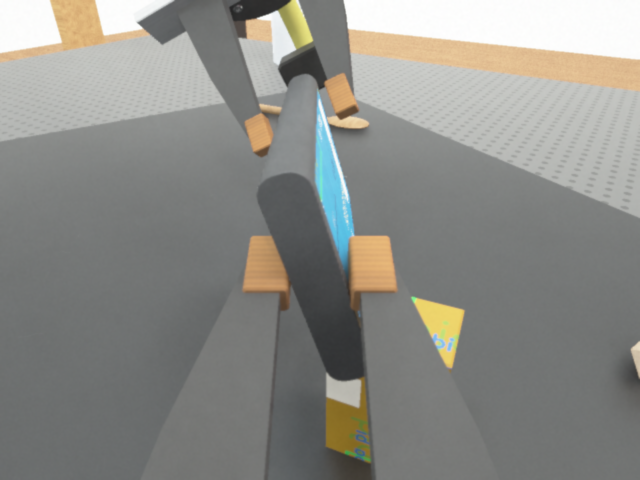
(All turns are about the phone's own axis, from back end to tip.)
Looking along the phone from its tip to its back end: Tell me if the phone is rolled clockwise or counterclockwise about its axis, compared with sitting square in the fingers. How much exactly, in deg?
Clockwise, 17 deg

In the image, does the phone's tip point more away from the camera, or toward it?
Away

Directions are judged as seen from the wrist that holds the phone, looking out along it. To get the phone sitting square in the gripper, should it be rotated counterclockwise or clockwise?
Clockwise

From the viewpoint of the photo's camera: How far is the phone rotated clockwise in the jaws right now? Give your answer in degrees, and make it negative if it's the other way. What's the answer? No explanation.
-17
